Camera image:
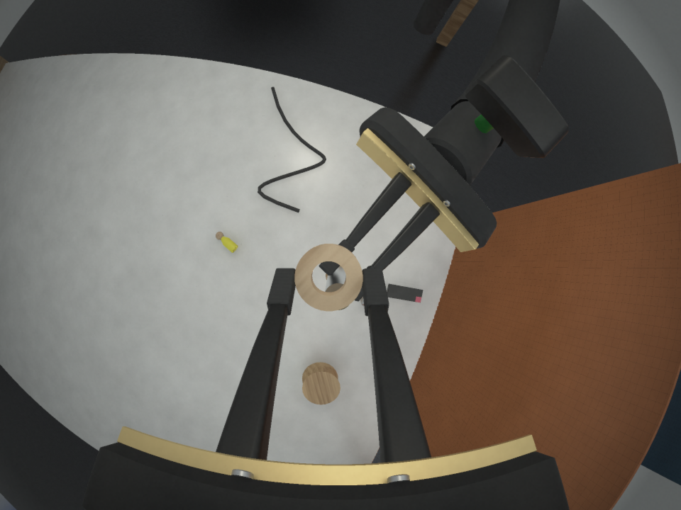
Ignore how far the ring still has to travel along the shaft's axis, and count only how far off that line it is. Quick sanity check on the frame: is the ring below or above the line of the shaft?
Above

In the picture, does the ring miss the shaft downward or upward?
It misses upward in the picture.

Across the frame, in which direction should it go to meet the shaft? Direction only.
right

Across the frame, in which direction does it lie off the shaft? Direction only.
left
